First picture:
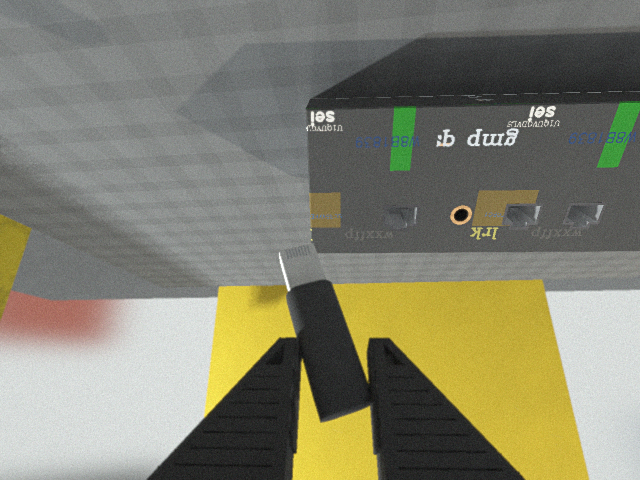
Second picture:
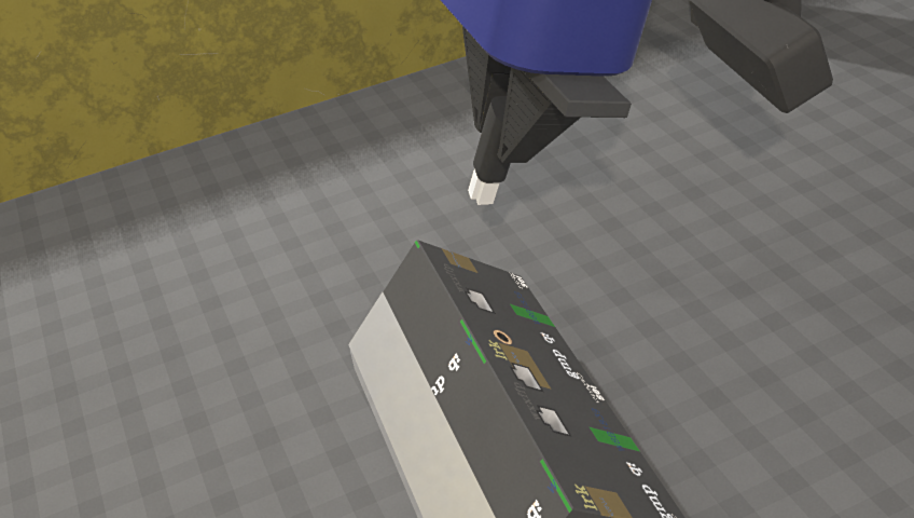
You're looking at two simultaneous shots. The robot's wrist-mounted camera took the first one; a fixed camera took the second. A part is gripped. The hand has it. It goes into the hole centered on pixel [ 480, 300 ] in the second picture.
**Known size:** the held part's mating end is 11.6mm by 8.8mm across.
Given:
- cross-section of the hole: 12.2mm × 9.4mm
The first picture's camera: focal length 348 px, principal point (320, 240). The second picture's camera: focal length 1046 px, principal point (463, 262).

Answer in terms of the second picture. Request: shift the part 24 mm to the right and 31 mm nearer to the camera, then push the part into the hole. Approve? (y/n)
No. Tilt the part's back end 10° to the right and 32° further from the camera, pivoting on its tip. Then make that move, and push it straight in.
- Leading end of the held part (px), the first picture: (296, 251)
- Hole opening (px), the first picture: (400, 215)
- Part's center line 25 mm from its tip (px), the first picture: (318, 320)
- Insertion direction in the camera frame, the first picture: [0.03, -0.47, 0.88]
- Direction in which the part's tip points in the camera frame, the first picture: [-0.29, -0.80, 0.53]
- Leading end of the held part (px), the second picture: (481, 194)
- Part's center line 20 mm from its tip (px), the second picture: (491, 162)
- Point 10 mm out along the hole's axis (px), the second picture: (493, 281)
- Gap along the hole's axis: 28 mm
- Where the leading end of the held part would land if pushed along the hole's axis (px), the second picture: (447, 246)
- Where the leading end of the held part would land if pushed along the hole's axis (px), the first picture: (302, 216)
